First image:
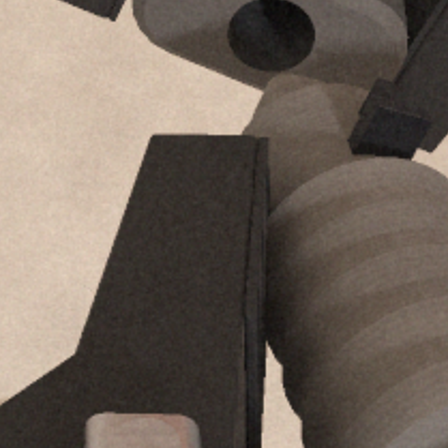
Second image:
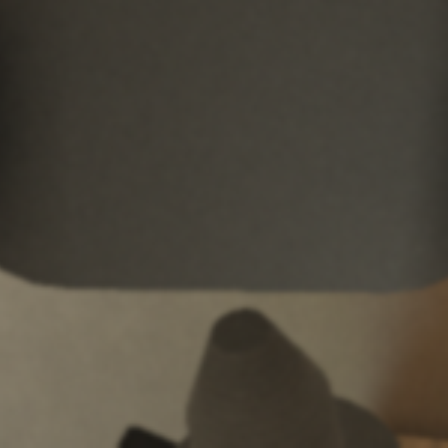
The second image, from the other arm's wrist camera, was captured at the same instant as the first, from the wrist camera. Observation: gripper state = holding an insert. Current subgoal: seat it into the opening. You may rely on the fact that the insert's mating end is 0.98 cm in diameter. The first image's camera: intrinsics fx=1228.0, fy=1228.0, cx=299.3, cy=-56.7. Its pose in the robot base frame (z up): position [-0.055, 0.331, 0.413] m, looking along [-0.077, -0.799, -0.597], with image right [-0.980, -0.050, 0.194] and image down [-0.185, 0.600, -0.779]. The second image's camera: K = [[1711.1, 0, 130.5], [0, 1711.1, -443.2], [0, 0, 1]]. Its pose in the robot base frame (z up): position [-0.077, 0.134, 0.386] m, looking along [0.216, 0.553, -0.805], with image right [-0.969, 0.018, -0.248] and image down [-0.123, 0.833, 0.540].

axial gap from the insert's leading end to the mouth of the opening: 10.7 mm
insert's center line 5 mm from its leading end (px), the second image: [255, 392]

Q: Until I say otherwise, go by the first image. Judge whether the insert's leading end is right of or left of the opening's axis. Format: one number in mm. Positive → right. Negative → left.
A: 1.7

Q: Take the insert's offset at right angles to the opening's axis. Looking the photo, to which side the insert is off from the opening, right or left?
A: Right
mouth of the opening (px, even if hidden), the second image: [223, 196]
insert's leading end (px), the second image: [240, 330]
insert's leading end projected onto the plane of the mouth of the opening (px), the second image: [248, 206]
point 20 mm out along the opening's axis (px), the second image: [210, 419]
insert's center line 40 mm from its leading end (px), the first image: [412, 362]

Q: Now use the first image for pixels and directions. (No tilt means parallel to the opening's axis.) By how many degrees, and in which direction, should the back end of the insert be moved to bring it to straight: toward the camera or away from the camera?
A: 3°, away from the camera

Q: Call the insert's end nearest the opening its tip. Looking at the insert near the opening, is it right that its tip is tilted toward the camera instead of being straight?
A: No
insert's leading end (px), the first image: [283, 89]
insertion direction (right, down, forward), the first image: [0.02, -0.47, 0.88]
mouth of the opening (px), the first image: [271, 35]
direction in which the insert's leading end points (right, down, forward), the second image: [-0.22, -0.94, -0.27]
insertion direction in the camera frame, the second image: [0.02, -0.91, -0.42]
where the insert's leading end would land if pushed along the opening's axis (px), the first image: [286, 35]

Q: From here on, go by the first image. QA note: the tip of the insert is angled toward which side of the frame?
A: Left

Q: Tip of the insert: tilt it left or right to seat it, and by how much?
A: Right by 16°
